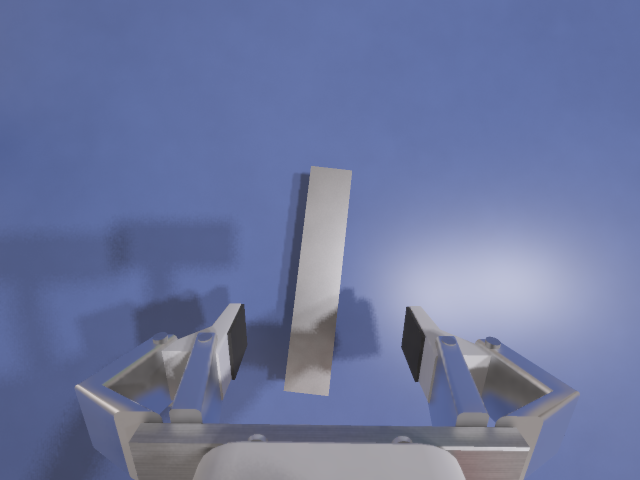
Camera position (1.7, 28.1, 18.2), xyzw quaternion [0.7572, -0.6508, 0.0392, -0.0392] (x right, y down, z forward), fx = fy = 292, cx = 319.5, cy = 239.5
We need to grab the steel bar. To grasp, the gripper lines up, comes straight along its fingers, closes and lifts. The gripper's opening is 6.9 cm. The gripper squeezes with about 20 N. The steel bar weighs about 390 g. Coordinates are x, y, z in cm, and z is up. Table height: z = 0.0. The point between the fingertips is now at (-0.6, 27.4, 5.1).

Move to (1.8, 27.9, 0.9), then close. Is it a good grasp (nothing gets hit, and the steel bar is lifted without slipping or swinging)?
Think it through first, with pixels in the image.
Open fingertips: (262, 269) and (379, 270)
Their height above the table: 0.9 cm
Way in: clear.
The fingers overlap it by 1.3 cm from their tips.
Width at the pads: 2.6 cm
Once gripped, the pads press on it head-on.
Weight: about 390 g
Center of mass: (319, 275)
The pads can hold that.
Answer: Yes

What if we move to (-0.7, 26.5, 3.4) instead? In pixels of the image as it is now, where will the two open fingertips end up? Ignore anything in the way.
(273, 324) and (412, 326)

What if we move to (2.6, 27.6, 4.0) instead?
(260, 254) and (401, 256)
